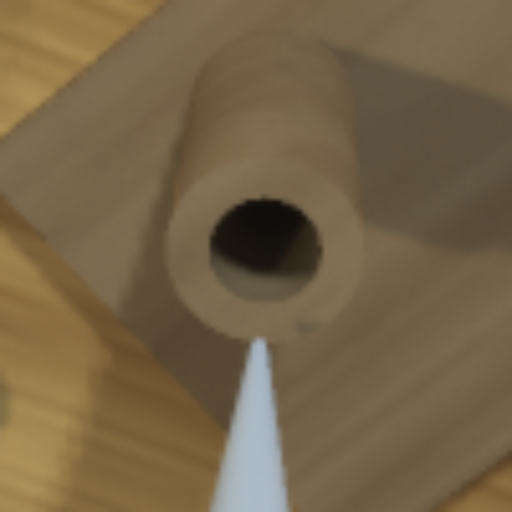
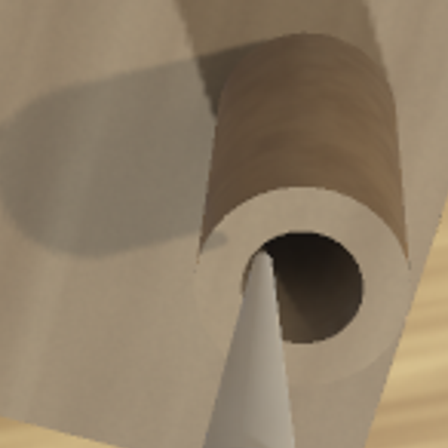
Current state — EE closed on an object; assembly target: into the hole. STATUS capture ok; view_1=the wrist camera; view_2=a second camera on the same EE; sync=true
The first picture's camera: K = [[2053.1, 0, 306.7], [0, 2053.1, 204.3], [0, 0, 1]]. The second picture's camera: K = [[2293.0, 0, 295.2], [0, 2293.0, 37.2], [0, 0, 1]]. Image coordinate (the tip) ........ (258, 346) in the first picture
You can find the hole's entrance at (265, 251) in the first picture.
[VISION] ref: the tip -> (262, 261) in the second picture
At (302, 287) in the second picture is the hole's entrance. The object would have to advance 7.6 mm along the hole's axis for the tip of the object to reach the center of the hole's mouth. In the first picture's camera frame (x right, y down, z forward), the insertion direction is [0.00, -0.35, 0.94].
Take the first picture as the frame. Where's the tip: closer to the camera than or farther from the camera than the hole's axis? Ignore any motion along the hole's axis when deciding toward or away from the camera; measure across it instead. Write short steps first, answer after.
The first picture: tip at (258, 346), hole at (265, 251)
The second picture: tip at (262, 261), hole at (302, 287)
Let g be the gap along the axis, d the offset away from the first picture's camera, and s the offset to the right in the first picture
s ≈ -0.1 mm
In the first picture it looks 9.1 mm out along the axis: 0.37 g + 0.93 d = 9.1
In the second picture it looks -2.2 mm out along the axis: 0.4 g - 0.77 d + 0.49 s = -2.2
Solving: g = 7.6 mm, d = 6.8 mm
Answer: farther
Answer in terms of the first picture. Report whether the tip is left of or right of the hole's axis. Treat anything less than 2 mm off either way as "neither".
neither
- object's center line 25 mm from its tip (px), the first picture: (251, 469)
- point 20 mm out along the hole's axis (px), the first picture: (260, 334)
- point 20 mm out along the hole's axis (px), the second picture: (299, 387)
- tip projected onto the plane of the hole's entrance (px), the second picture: (264, 227)
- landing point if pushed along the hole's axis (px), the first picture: (260, 314)
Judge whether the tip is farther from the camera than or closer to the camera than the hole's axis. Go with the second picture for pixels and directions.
closer
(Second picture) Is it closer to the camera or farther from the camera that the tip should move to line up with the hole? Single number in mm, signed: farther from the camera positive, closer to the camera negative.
5.7
